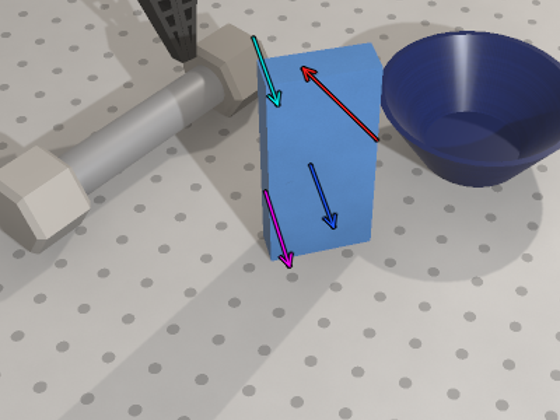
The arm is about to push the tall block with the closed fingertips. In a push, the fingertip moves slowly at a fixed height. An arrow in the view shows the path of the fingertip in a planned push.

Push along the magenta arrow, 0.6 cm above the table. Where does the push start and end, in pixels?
From (265, 191) to (289, 265)

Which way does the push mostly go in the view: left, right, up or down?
down

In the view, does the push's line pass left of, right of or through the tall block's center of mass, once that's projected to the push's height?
Left of it

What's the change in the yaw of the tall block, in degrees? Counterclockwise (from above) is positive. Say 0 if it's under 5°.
51
